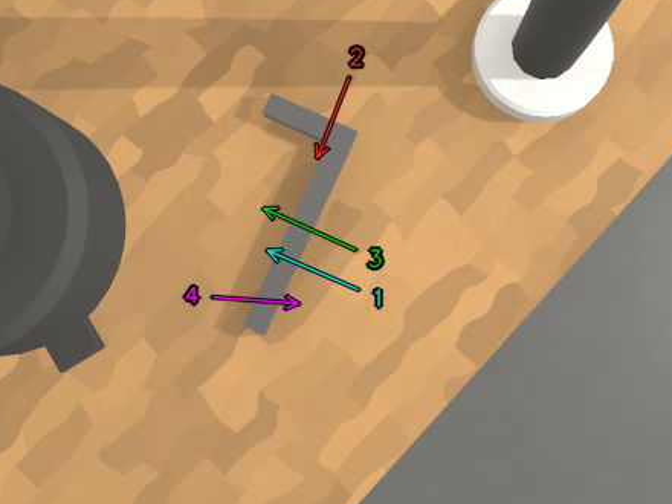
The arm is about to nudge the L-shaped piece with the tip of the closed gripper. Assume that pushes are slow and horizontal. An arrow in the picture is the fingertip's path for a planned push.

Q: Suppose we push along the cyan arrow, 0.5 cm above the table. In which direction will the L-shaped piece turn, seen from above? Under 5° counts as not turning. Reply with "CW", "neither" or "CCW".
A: CW
